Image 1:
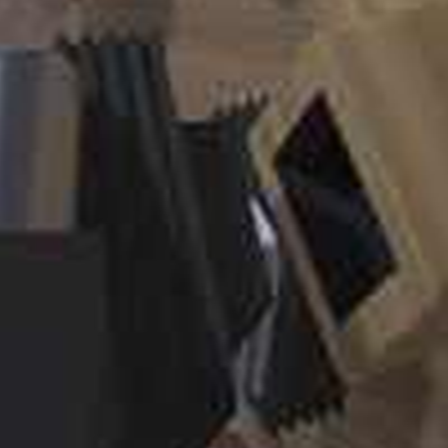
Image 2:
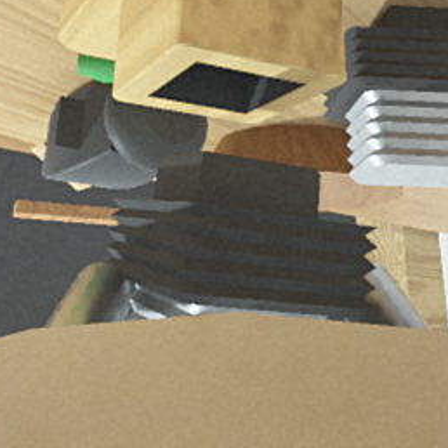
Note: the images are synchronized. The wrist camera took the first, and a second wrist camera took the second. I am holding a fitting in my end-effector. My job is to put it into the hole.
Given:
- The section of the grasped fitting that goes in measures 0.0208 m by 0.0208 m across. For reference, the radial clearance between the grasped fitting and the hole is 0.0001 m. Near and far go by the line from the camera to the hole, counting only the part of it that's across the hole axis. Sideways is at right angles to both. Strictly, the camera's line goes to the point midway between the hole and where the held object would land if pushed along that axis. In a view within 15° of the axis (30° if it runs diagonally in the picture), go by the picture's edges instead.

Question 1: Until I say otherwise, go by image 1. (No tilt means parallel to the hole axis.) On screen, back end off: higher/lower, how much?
Higher, 9°

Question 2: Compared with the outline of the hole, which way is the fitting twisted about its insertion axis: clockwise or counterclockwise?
It's twisted counterclockwise.

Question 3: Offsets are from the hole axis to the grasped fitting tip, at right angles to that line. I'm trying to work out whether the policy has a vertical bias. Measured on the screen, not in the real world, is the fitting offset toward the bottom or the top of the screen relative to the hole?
Bottom

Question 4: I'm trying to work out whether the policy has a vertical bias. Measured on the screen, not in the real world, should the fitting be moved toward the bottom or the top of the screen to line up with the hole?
Top

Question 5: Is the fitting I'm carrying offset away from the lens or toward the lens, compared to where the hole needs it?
It's offset away from the lens.

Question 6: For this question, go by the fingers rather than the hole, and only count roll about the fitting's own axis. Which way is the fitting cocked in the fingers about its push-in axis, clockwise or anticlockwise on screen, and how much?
clockwise, 25°

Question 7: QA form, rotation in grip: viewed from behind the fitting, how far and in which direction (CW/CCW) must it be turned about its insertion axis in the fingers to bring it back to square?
25° CCW
